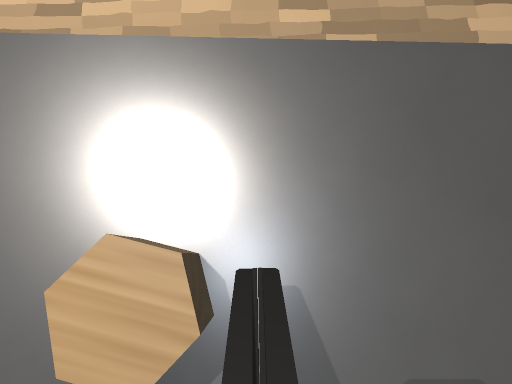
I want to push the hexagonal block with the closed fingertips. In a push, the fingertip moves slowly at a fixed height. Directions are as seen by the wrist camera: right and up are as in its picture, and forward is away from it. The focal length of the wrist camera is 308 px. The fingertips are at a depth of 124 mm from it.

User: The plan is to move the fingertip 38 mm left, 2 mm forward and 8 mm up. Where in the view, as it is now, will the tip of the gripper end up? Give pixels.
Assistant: [164, 251]

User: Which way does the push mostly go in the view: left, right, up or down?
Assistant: left

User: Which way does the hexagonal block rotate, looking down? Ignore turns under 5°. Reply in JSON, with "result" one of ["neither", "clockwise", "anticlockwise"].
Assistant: {"result": "anticlockwise"}

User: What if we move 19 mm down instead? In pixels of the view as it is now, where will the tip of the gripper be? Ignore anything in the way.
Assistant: [257, 320]

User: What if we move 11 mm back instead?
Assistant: [257, 281]

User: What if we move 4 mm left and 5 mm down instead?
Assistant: [247, 284]

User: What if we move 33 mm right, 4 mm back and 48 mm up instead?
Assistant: [343, 151]

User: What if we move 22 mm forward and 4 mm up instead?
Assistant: [257, 251]

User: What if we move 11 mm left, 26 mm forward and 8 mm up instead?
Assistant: [233, 242]

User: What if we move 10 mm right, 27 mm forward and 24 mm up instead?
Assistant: [277, 209]
